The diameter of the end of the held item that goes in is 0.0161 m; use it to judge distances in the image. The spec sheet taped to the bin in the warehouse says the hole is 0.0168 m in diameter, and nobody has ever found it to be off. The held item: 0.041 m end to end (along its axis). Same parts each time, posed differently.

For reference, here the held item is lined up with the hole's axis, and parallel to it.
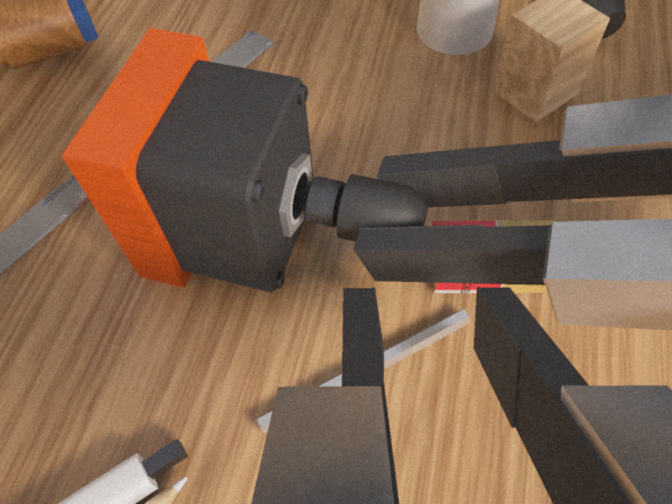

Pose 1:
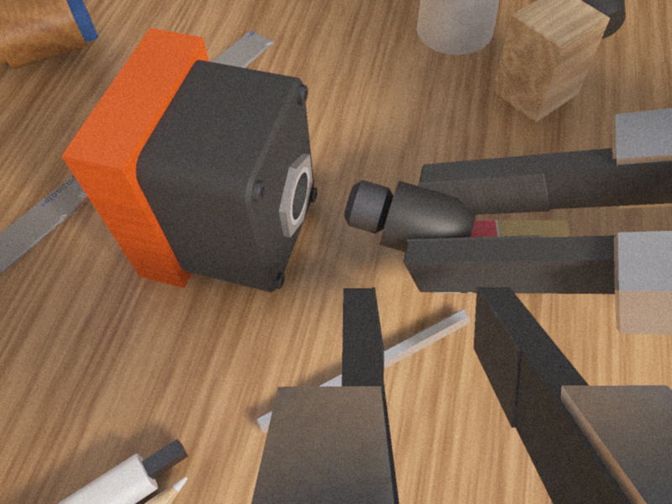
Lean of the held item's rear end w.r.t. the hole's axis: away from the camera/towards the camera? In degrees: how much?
away, 5°
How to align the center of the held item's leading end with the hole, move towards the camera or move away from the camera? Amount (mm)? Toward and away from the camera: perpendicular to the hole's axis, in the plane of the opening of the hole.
away, 2.9 mm
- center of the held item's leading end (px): [349, 200]

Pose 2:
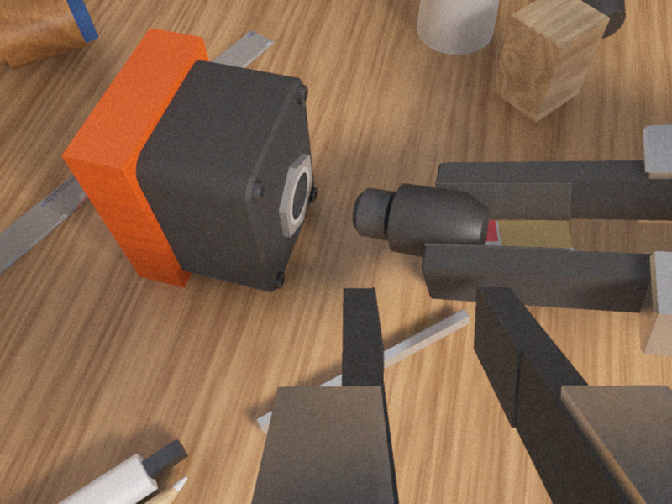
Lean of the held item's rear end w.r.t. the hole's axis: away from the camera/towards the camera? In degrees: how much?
towards, 11°
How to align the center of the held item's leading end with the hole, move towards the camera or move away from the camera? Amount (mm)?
away, 6.1 mm
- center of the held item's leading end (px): [358, 210]

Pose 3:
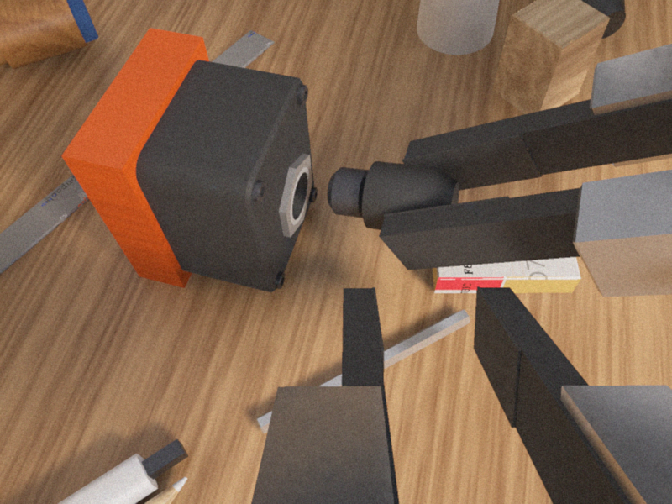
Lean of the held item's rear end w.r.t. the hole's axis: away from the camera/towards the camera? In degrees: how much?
towards, 8°
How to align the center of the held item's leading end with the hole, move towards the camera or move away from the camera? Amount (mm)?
away, 2.2 mm
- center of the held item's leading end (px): [333, 190]

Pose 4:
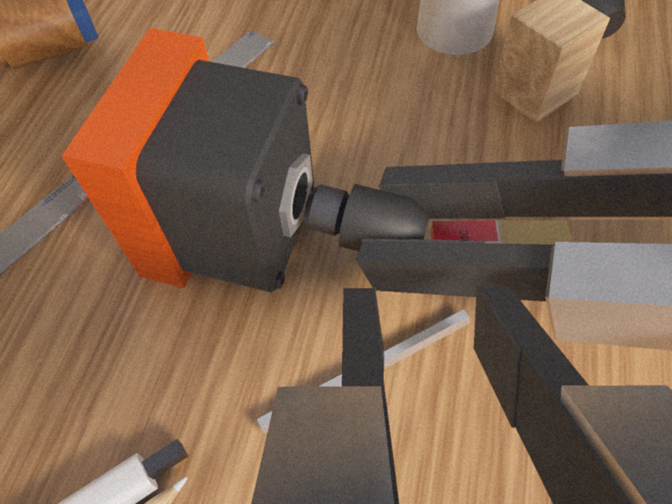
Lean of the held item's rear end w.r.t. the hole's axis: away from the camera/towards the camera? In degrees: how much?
away, 3°
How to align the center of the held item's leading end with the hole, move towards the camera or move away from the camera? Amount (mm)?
towards, 1.0 mm
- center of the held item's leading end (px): [308, 205]

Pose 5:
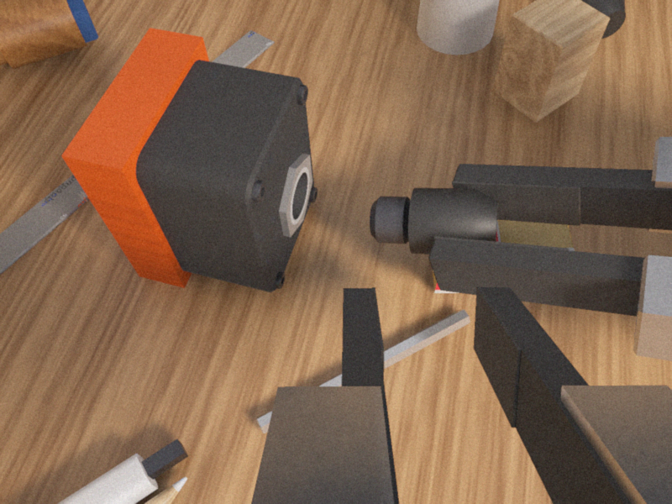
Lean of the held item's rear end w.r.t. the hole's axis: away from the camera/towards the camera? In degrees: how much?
towards, 5°
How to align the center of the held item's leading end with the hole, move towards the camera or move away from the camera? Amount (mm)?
towards, 3.6 mm
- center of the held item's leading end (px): [373, 219]

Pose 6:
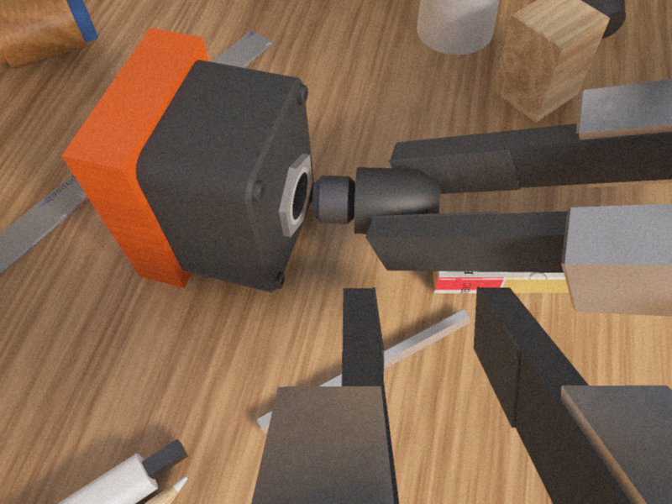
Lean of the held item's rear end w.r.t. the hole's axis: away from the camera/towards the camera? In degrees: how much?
away, 7°
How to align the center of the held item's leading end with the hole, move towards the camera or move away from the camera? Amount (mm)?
away, 4.6 mm
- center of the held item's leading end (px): [314, 199]
